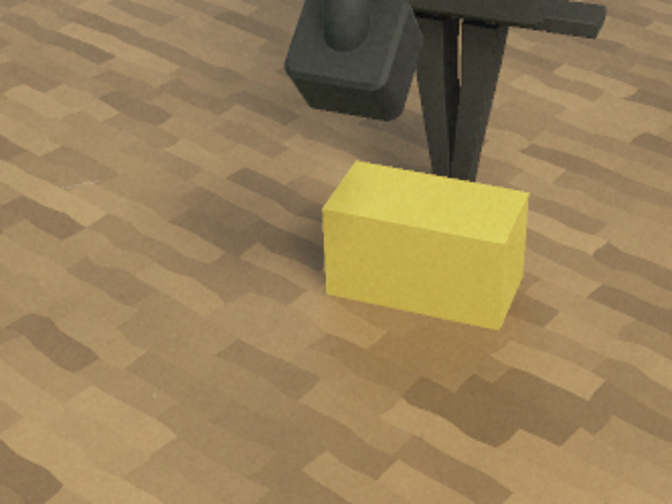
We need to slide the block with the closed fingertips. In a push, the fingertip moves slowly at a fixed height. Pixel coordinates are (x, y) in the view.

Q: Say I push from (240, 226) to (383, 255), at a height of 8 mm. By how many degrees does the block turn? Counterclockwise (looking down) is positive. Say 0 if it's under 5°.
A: 0
